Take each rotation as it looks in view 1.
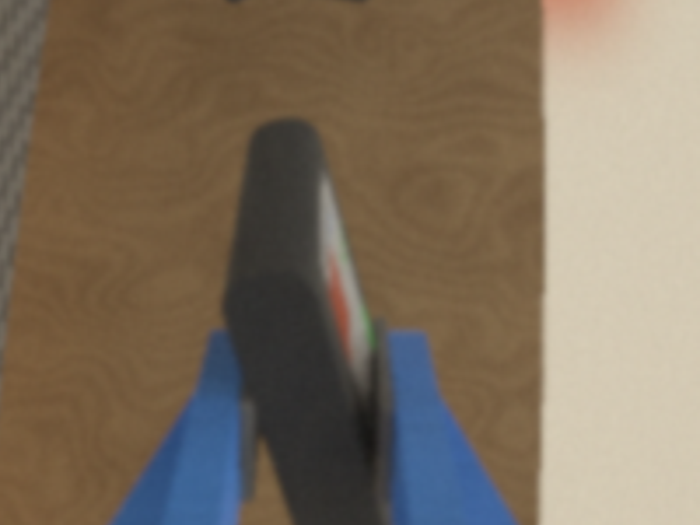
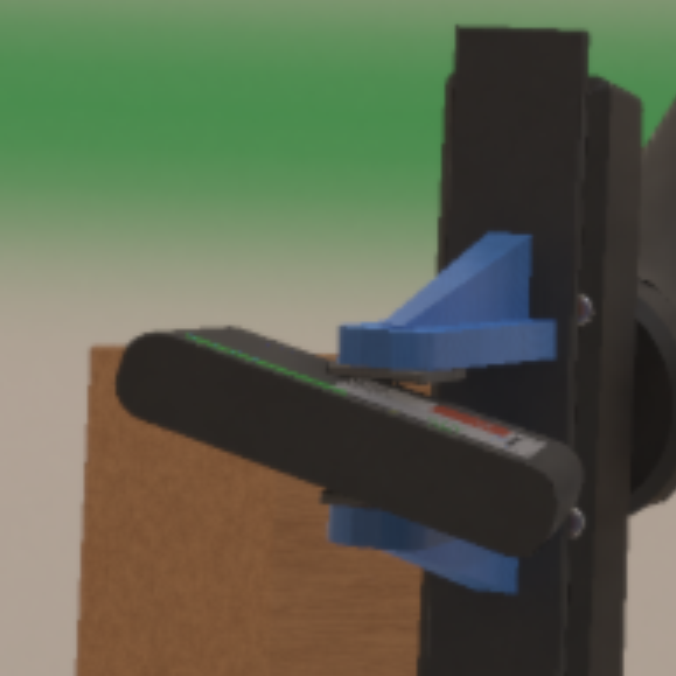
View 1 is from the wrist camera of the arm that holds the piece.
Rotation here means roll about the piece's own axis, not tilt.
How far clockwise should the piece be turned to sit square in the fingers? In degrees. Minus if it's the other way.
15
